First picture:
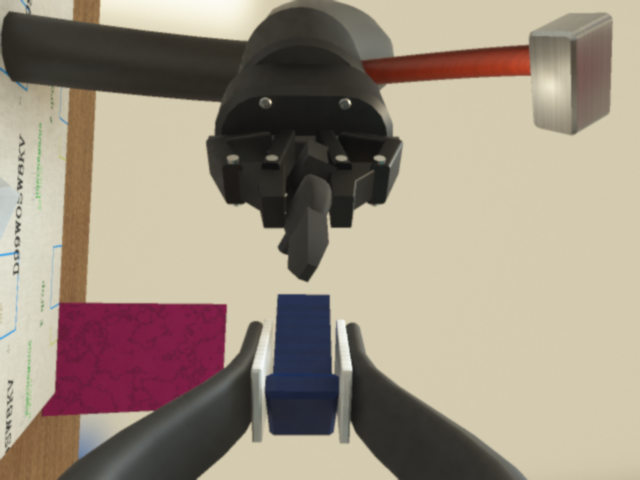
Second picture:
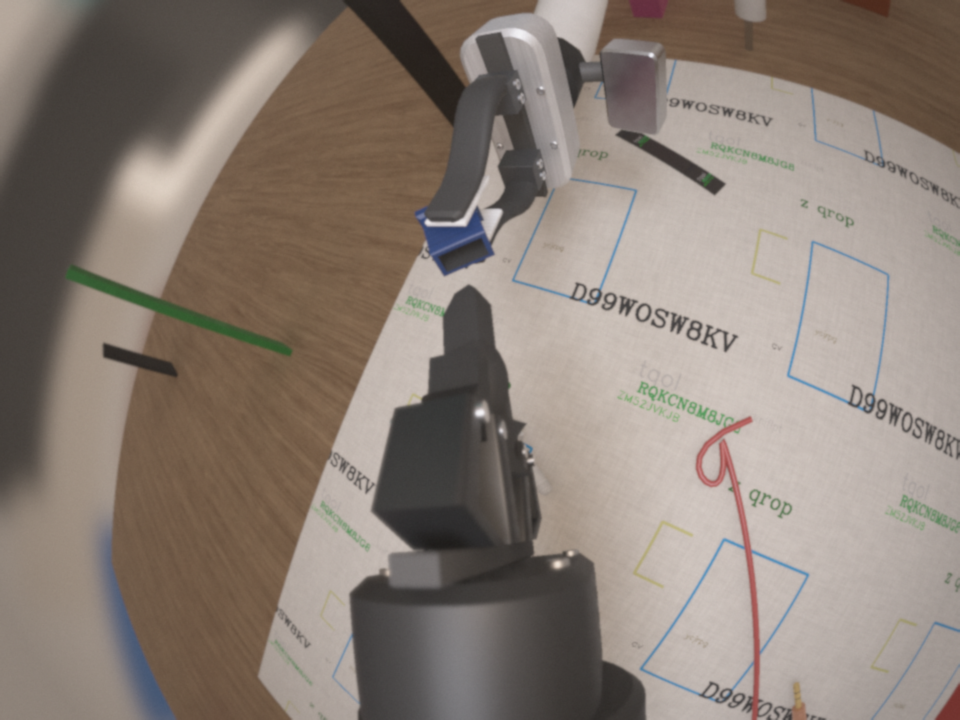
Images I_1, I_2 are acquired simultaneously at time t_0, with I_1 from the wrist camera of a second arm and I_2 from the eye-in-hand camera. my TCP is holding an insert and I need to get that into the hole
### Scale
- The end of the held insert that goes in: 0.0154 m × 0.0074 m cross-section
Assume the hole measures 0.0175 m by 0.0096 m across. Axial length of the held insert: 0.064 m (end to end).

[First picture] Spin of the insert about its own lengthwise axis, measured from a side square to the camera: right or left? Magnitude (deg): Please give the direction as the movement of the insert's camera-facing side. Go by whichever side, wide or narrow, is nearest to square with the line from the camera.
Right, 27°
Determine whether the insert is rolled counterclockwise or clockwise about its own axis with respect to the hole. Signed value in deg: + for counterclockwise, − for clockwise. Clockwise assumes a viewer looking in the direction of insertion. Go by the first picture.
25
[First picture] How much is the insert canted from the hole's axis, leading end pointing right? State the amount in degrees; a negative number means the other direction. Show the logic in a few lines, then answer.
Leading end at [307, 273]
50 mm back along its center line: [307, 189]
If it were straight, that would be at [308, 169]
The difference has a component of 1.3 px left
At about 2.58 px/mm, that's 1.3 / 2.58 = 0.5 mm
Its rear end leans asin(0.5 / 50) = 1° that way, so its leading end points right
So: 1
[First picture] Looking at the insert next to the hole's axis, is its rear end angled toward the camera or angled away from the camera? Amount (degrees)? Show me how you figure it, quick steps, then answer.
Leading end at [307, 273]
50 mm back along its center line: [307, 189]
If it were straight, that would be at [308, 169]
The difference has a component of 18.4 px away from the camera
At about 1.97 px/mm, that's 18.4 / 1.97 = 9.3 mm
Its rear end leans asin(9.3 / 50) = 11° that way, so its leading end points toward the camera
So: Away, 11°
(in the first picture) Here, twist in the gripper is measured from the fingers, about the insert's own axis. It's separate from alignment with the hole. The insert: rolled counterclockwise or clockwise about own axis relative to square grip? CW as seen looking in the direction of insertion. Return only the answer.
Counterclockwise
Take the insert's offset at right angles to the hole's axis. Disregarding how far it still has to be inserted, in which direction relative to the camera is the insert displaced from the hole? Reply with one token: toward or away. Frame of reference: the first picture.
away
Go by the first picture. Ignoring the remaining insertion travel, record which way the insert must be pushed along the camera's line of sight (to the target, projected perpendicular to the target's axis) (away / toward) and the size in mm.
Toward, 3.4 mm
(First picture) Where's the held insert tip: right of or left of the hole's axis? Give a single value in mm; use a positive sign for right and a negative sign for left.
1.2
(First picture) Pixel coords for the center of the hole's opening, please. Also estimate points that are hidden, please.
[303, 316]
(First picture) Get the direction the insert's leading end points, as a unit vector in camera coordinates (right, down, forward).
[0.03, 0.60, -0.80]
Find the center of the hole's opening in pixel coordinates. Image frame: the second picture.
[463, 255]
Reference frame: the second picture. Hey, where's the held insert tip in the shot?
[465, 290]
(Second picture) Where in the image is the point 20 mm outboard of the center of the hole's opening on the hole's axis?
[476, 293]
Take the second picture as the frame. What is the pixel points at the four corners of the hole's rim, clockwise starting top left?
[437, 256], [481, 237], [489, 254], [447, 272]
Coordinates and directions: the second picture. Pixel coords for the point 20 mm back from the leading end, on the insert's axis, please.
[468, 340]
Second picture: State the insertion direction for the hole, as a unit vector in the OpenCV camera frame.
[-0.24, -0.83, 0.51]
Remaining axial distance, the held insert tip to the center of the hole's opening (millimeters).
17.7 mm
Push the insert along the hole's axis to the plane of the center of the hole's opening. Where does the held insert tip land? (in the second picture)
[454, 256]
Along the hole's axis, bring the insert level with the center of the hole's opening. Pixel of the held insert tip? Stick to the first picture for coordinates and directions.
[307, 322]
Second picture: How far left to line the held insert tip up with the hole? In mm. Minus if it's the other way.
-3.5
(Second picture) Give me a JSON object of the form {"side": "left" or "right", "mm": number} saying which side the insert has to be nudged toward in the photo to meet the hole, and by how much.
{"side": "right", "mm": 3.5}
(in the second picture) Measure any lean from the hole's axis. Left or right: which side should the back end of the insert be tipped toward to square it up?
Right
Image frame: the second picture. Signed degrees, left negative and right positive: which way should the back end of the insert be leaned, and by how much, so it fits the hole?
+11°
